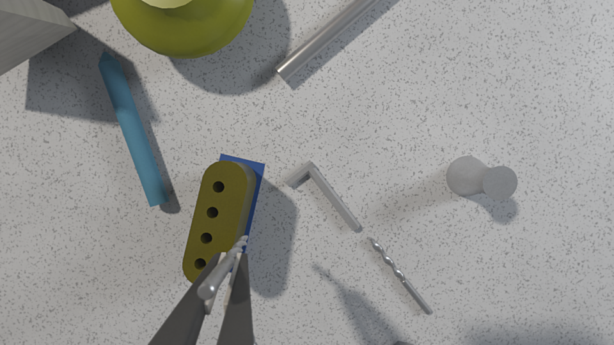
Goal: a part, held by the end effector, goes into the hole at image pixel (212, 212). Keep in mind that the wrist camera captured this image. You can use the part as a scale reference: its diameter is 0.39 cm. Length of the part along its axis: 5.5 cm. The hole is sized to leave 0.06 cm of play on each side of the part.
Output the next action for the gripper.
Move the part 16 mm left and 10 mm up in the image. Then guide it straight in.
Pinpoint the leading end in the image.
(244, 239)
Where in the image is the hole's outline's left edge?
(206, 212)
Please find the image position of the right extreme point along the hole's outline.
(218, 212)
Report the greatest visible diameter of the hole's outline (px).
12 px
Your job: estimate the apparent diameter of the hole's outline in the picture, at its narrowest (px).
12 px
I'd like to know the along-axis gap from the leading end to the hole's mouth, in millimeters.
10 mm
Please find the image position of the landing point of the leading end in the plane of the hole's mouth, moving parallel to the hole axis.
(248, 234)
